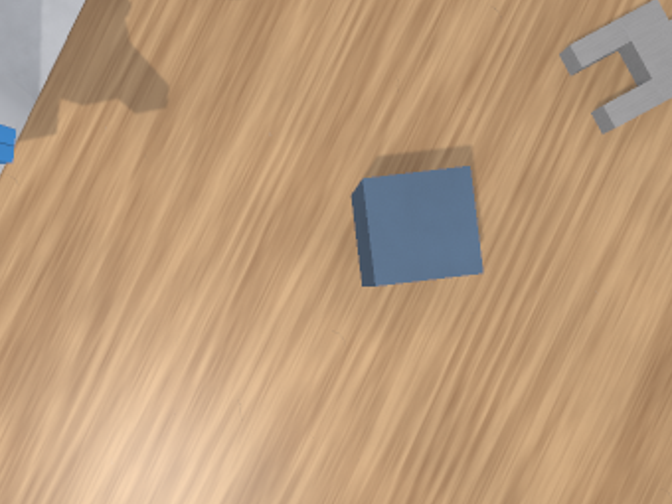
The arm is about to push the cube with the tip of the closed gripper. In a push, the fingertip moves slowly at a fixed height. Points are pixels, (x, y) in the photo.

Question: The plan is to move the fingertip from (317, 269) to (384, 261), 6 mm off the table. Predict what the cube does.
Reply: It slides, and turns counterclockwise by about 15° (seen from above).
